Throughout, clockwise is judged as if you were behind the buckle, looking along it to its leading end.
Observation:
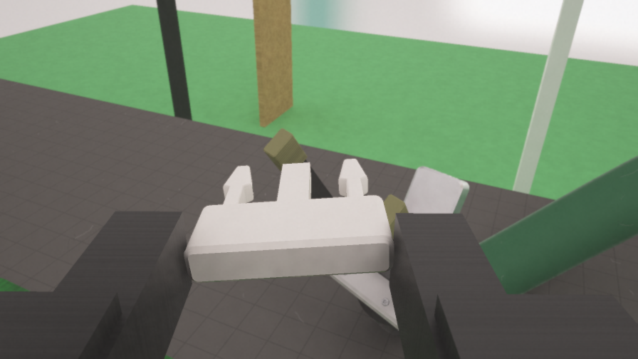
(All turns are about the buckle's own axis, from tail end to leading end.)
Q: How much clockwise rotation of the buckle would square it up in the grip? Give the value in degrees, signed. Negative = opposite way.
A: 4
